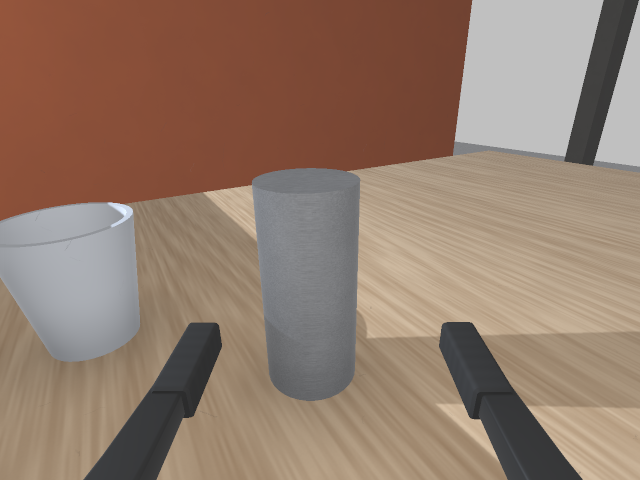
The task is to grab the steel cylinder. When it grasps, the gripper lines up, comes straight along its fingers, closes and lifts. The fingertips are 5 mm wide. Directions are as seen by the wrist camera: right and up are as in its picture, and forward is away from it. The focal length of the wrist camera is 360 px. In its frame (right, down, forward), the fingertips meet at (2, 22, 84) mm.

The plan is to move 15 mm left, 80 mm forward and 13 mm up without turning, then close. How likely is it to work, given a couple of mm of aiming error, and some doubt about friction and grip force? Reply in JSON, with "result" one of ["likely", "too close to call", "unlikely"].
{"result": "unlikely"}
